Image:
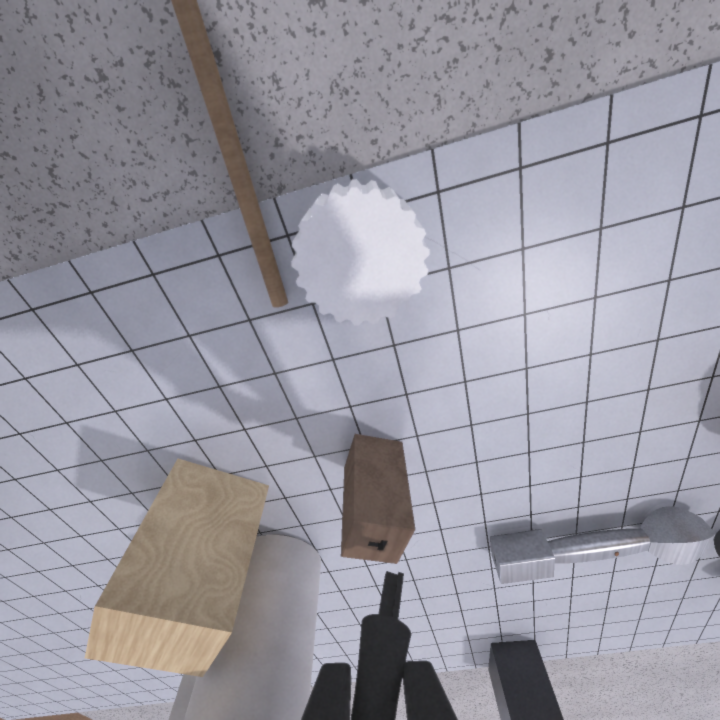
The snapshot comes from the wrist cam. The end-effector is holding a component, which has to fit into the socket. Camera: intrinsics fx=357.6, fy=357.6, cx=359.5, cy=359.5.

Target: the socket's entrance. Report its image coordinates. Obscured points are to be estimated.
(376, 544)

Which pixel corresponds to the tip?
(393, 575)

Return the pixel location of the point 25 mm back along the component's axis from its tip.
(376, 691)

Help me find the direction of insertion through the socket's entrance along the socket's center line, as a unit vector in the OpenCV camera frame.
[-0.01, -0.53, 0.85]

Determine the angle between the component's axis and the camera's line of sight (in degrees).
60°

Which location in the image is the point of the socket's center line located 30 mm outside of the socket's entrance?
(383, 683)

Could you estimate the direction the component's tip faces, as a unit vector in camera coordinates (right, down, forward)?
[0.22, -0.47, 0.85]

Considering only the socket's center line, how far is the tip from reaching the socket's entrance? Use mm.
6 mm

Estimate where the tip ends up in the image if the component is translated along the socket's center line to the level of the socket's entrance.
(391, 551)

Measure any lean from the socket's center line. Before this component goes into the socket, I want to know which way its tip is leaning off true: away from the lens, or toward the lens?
Away from the lens

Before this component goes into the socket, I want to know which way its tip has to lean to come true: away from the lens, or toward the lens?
Toward the lens

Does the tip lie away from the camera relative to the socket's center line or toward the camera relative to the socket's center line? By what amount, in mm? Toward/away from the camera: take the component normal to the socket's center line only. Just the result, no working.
Away, 4 mm

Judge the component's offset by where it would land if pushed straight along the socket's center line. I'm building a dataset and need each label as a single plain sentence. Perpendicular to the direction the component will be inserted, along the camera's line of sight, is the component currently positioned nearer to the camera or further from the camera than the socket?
It is positioned further from the camera.

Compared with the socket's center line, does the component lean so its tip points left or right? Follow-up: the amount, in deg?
Right, 13°

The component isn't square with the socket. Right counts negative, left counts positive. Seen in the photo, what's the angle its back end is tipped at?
13°

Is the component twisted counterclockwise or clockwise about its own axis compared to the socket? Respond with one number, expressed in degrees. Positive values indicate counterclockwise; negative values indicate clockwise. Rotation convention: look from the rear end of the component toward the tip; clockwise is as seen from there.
4
